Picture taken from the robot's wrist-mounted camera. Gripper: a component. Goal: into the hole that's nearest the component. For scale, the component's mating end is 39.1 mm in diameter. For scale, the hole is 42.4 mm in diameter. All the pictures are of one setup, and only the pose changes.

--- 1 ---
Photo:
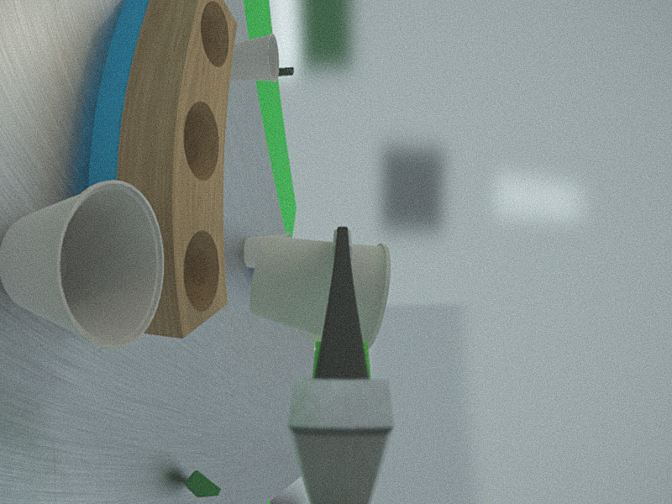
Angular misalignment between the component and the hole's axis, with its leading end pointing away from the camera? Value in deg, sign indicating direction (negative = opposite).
-5.9

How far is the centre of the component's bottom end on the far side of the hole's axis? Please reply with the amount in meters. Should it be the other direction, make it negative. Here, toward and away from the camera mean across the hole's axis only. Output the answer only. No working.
-0.0017
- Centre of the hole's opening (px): x=203, y=271

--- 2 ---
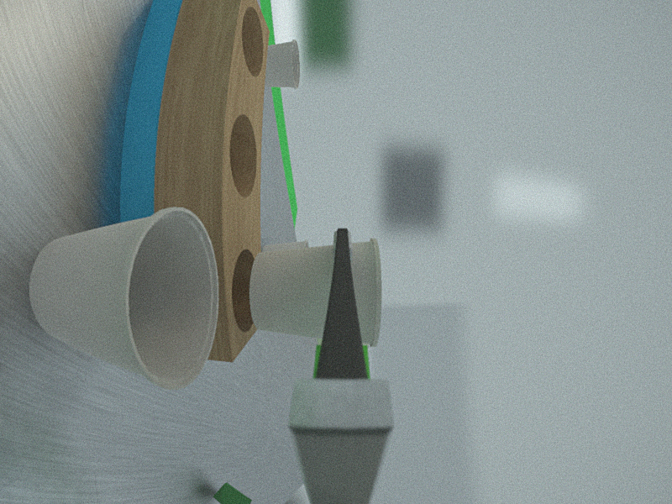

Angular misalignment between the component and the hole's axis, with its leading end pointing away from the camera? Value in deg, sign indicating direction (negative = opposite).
0.0

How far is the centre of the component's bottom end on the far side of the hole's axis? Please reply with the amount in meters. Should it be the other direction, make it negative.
0.0000
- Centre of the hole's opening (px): x=246, y=290

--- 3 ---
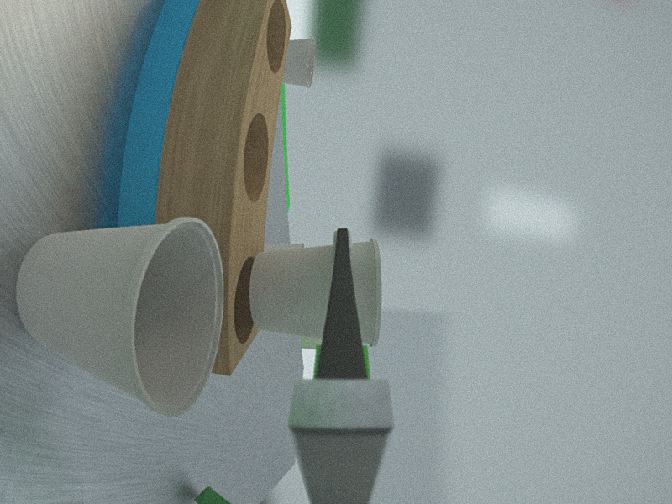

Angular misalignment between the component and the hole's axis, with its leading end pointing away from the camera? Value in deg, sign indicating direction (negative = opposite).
+3.1

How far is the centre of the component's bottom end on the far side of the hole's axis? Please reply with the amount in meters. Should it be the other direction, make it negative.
+0.0065
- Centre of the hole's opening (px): x=247, y=300

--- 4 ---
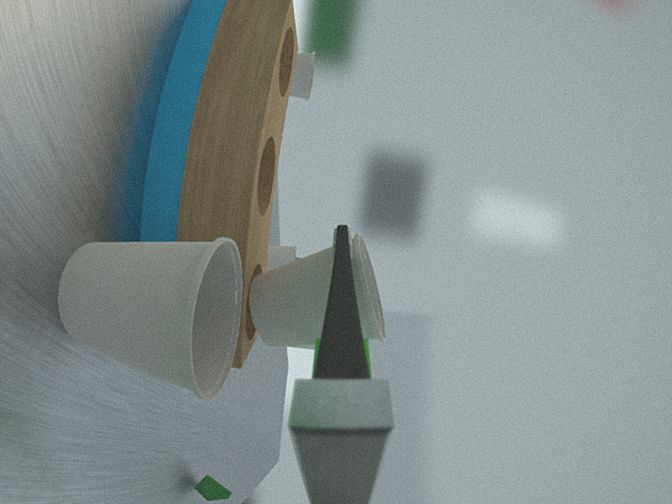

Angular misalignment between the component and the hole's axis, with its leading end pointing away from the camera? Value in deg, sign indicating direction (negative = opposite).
+19.1
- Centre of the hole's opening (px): x=254, y=302

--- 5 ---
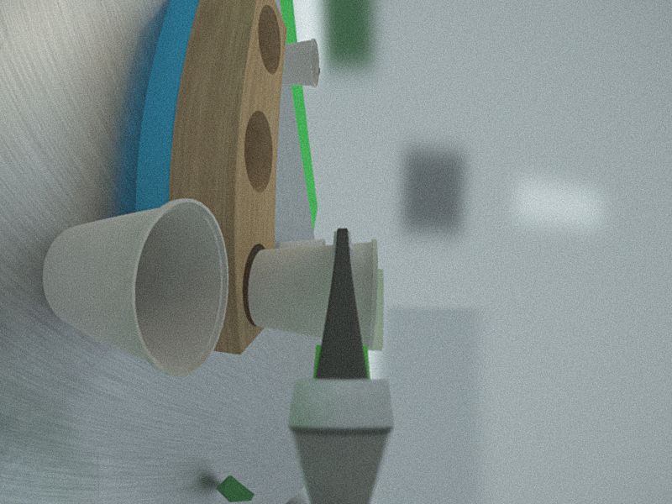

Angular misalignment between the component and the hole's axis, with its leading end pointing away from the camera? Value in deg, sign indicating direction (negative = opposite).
0.0

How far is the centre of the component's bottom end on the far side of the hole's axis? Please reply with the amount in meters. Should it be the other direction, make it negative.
0.0000
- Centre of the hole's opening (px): x=258, y=284

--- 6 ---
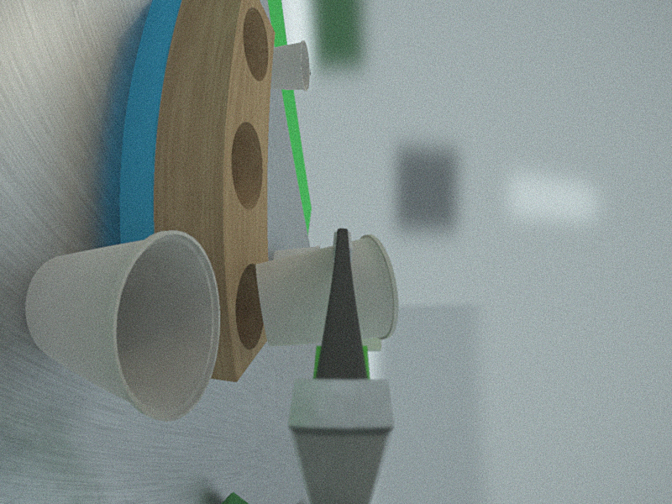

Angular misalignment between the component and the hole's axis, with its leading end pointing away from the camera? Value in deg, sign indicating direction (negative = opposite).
-15.7

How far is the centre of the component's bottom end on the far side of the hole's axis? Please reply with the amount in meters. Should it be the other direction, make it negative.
-0.0044
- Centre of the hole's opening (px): x=252, y=306

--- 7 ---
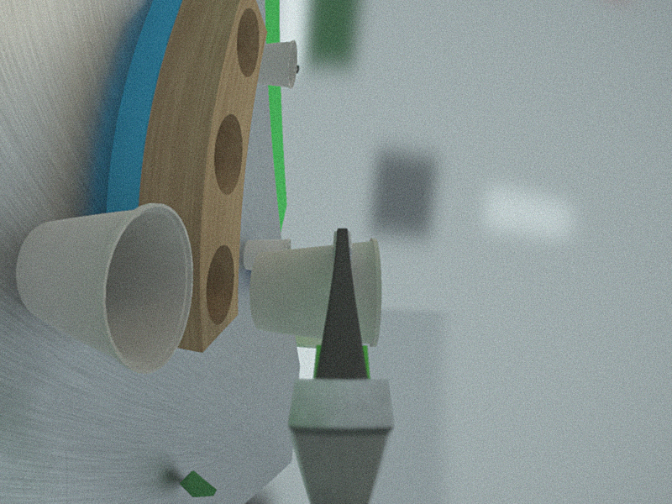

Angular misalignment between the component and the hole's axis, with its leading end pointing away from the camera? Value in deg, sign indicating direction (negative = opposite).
+3.3

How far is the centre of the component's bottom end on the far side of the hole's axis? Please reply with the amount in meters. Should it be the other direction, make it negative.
-0.0030
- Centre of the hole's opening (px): x=221, y=284

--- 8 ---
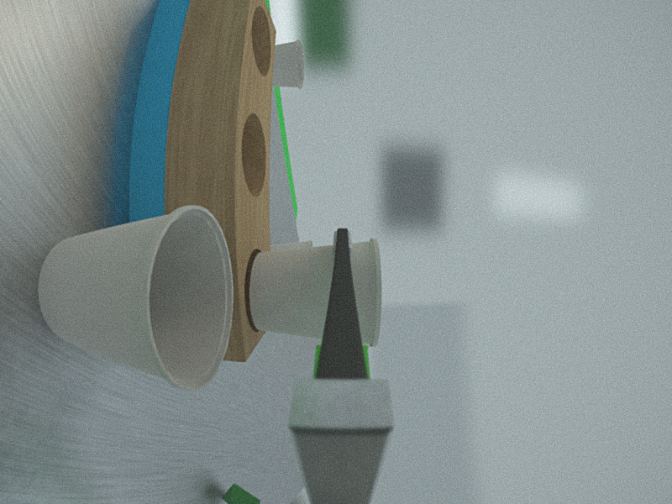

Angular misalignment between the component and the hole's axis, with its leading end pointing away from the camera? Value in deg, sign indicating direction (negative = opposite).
-0.1

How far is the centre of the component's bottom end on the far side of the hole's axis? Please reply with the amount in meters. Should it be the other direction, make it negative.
-0.0006
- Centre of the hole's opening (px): x=257, y=290
